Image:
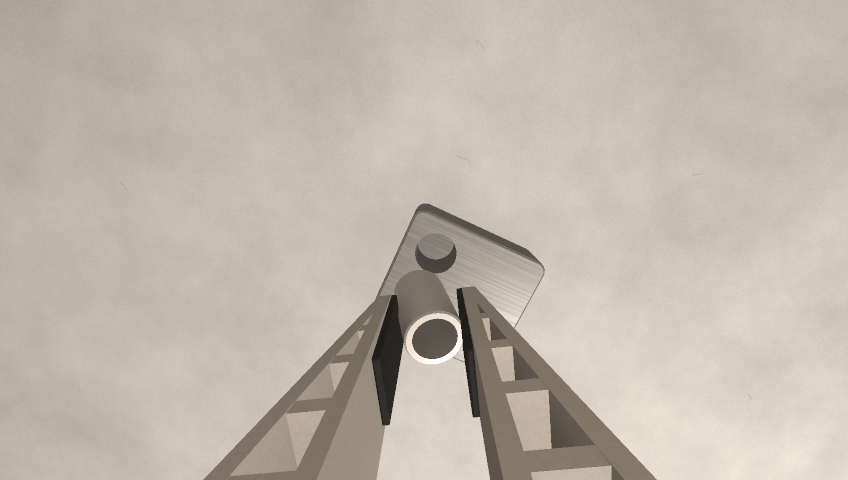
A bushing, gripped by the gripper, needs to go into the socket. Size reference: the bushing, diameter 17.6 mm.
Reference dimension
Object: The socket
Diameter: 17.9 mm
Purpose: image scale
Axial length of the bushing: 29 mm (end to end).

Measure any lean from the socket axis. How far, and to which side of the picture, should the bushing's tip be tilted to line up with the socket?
12° to the right

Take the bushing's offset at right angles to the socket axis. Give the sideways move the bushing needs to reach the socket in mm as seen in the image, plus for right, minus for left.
+6 mm

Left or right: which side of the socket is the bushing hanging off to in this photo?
left

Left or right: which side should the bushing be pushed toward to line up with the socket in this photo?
right

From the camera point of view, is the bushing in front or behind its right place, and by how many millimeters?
Behind, 6 mm

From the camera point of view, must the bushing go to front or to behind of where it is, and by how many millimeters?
To front, 6 mm

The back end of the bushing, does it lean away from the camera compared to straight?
Yes
